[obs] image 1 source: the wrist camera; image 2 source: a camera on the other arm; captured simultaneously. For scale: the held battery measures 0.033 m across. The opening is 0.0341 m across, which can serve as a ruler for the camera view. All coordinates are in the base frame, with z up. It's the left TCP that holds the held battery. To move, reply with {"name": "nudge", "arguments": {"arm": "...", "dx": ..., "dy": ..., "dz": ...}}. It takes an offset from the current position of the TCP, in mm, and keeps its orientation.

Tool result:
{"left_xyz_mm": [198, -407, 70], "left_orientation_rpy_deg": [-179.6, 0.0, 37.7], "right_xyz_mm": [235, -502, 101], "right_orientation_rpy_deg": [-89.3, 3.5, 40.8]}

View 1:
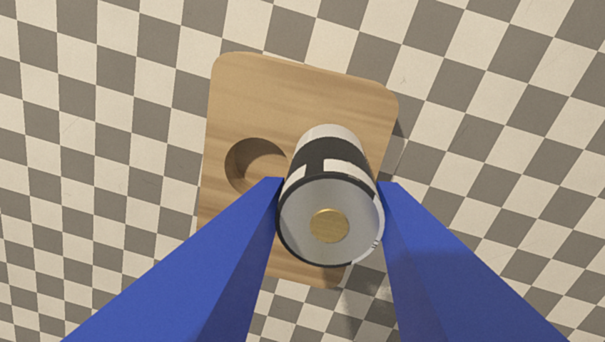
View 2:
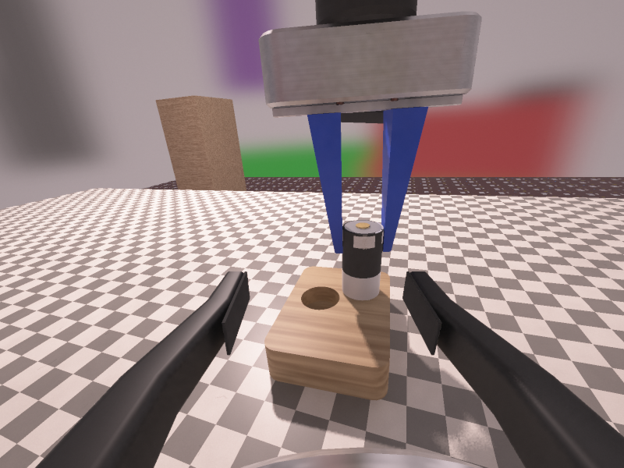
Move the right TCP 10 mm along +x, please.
{"name": "nudge", "arguments": {"arm": "right", "dx": 10, "dy": 0, "dz": 0}}
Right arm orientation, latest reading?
[-89.3, 3.5, 40.8]
